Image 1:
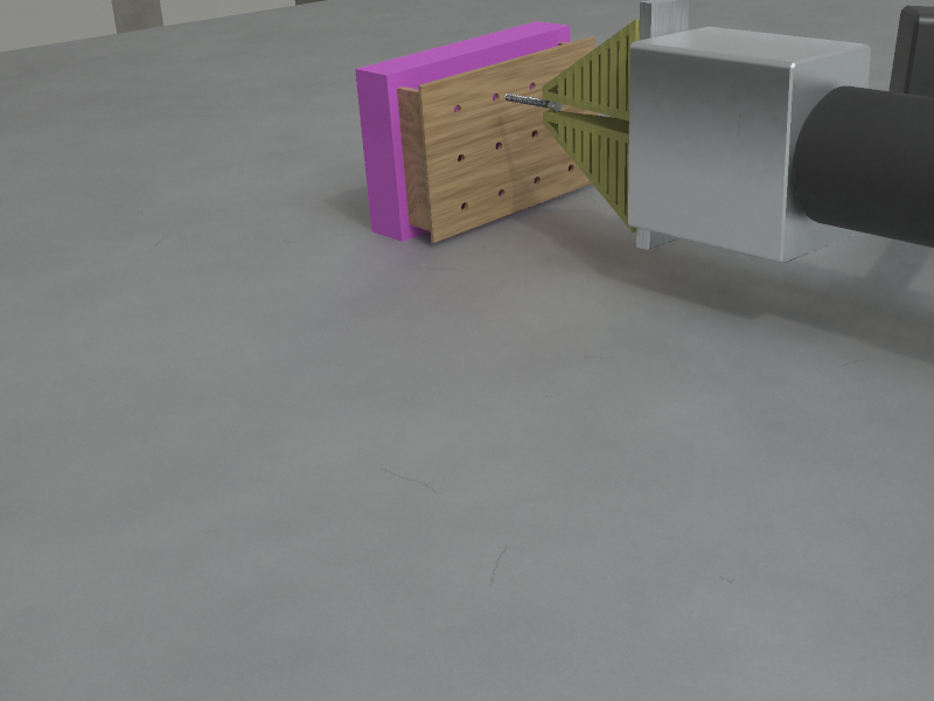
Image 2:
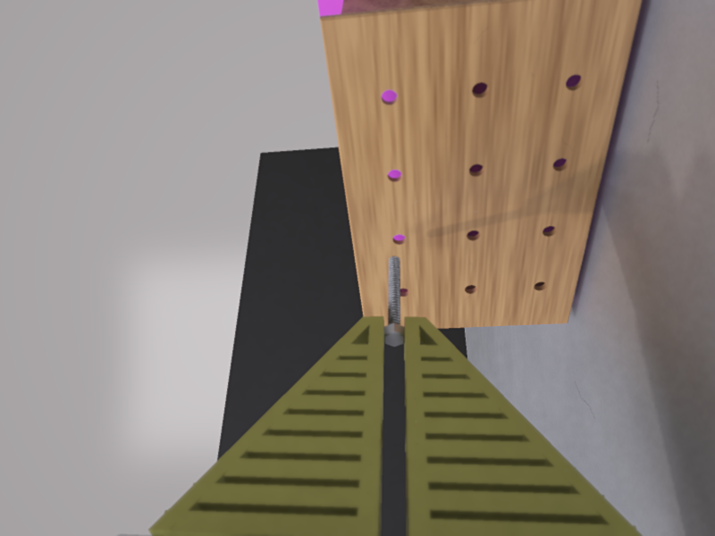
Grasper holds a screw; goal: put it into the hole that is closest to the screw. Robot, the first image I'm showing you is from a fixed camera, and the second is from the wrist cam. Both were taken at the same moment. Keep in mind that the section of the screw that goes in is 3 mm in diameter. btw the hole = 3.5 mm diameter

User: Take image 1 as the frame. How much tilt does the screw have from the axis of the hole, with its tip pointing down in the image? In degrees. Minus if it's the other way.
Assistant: 1

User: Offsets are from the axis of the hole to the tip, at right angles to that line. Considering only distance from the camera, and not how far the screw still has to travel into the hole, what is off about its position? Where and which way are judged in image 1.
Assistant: It is too close to the camera

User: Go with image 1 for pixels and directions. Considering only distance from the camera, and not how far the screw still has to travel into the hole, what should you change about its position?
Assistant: Move it farther from the camera
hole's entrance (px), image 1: x=495, y=97
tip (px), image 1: x=507, y=97
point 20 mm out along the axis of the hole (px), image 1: x=532, y=105
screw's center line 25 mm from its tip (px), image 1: x=554, y=105
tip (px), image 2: x=394, y=259
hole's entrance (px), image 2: x=399, y=239
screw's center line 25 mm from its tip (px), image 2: x=394, y=333
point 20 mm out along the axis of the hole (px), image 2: x=400, y=293
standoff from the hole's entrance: 7.1 mm
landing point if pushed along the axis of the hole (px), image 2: x=394, y=241
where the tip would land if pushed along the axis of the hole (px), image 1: x=494, y=94
